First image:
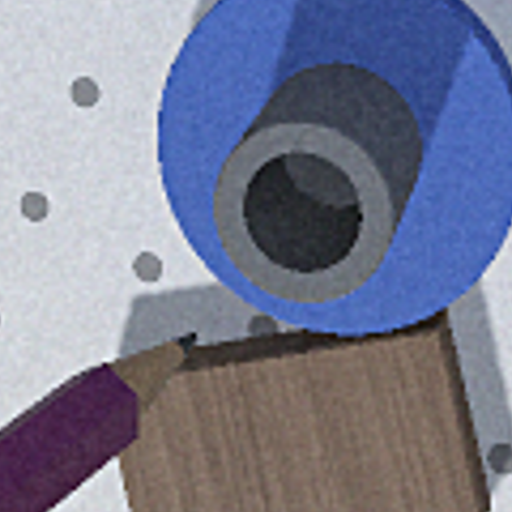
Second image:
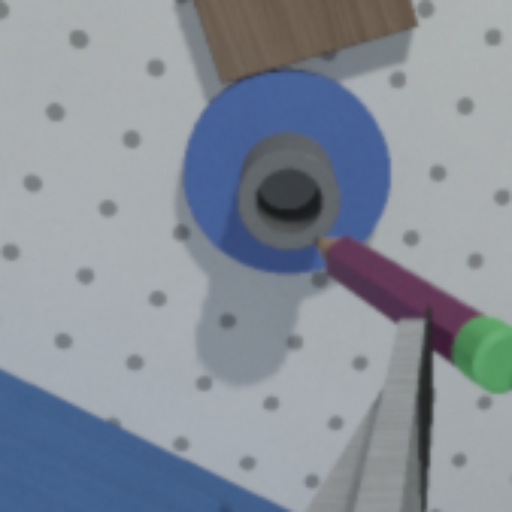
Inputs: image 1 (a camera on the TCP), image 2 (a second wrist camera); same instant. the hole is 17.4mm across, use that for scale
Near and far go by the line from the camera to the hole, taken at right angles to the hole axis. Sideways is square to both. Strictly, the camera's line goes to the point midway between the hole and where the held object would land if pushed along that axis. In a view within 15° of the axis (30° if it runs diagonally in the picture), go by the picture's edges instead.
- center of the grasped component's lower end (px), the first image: (194, 337)
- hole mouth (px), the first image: (302, 212)
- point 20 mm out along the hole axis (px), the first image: (271, 267)
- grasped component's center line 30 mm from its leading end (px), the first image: (48, 450)
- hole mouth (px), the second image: (289, 201)
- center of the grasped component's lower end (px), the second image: (315, 239)
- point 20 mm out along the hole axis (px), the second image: (290, 220)
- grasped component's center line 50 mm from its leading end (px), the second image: (407, 298)
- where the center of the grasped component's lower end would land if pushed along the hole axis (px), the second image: (308, 196)
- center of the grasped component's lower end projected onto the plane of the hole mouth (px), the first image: (267, 215)

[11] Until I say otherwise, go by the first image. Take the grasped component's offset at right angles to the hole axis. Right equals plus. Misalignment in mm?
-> -4.0 mm

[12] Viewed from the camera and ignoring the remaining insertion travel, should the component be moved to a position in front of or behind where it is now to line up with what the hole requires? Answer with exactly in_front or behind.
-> in_front

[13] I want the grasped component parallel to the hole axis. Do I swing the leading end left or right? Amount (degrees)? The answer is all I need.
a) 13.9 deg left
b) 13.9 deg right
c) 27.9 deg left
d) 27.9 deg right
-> a

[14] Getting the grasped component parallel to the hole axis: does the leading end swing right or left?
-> left

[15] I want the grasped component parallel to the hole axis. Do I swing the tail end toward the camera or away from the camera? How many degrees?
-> toward, 9.8 deg

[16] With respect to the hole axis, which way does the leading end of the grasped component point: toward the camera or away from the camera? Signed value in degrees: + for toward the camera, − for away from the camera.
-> 9.8

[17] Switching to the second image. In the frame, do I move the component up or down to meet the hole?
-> down

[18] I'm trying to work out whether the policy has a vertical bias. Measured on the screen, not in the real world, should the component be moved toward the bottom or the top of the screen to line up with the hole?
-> Bottom

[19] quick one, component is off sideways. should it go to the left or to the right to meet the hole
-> to the left

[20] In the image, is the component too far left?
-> No

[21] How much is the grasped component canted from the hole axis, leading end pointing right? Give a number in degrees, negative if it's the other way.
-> -16.8

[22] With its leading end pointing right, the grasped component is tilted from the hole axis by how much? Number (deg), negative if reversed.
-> -16.8
